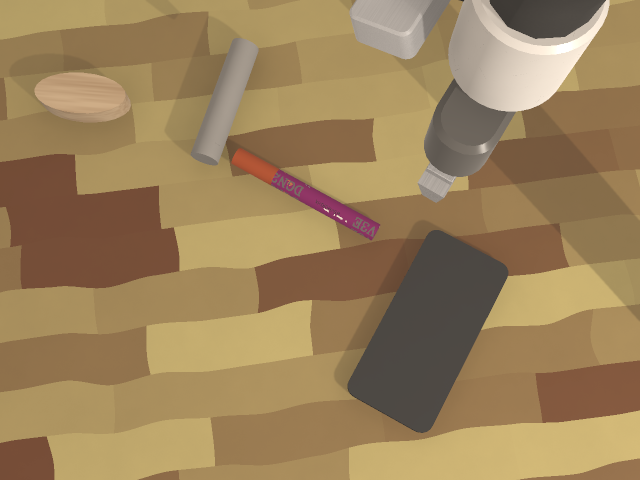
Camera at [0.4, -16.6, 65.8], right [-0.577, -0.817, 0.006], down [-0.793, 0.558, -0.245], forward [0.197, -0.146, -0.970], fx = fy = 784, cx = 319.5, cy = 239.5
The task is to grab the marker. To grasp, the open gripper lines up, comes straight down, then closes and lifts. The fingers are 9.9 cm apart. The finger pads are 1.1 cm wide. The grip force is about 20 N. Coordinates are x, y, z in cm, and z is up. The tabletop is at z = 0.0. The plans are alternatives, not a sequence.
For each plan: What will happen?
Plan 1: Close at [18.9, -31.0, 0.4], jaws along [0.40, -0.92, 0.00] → It's held firmly, and lifts cleanly.
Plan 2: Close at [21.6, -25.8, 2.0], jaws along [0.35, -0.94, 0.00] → The fingers miss it, and close on air.
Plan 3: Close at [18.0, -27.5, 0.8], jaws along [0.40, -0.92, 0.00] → It's held firmly, and lifts cleanly.
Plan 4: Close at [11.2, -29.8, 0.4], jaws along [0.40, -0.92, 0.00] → It's held firmly, and lifts cleanly.
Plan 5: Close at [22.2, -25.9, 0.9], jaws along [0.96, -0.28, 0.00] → A finger hits the rod on the way in.
